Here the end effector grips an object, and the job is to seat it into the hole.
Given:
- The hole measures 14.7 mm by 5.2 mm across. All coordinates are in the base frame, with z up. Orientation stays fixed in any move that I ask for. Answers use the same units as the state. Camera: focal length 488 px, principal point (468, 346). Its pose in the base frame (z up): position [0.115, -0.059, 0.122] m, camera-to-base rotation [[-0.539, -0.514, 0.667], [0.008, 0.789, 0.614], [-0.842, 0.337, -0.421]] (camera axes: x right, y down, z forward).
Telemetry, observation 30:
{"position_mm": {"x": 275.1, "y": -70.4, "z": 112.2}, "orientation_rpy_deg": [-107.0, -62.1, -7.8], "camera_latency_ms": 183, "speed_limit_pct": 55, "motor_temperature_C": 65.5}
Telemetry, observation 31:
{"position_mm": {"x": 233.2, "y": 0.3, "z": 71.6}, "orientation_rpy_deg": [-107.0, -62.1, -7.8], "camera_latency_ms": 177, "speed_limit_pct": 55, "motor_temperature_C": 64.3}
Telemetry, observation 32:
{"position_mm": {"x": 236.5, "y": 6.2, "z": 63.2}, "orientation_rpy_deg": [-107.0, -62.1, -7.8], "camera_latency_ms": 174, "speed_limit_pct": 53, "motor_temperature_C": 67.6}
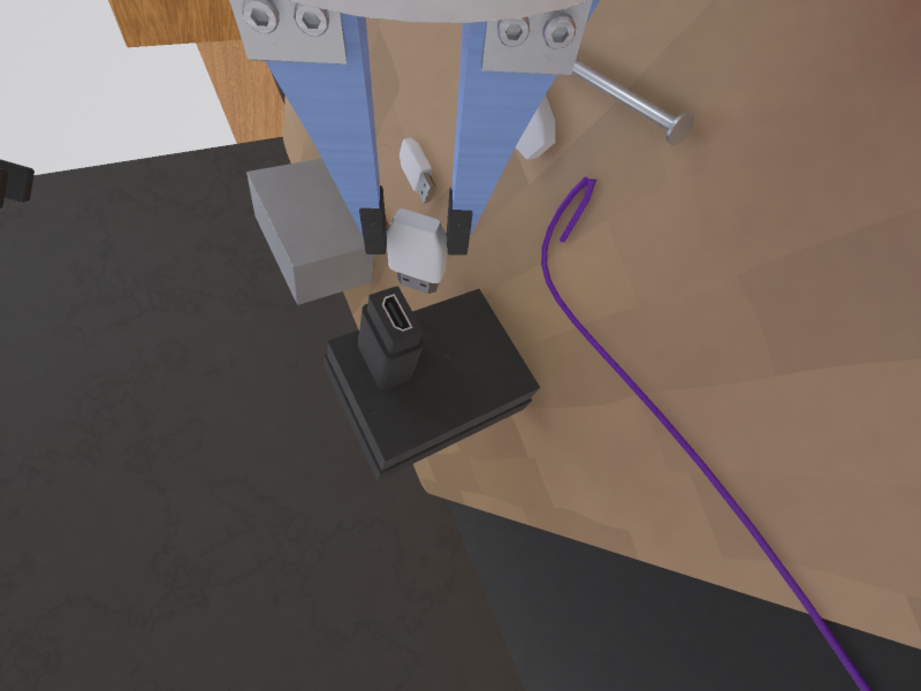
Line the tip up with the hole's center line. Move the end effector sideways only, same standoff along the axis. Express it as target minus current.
{"x": 2.8, "y": -1.5, "z": 3.8}
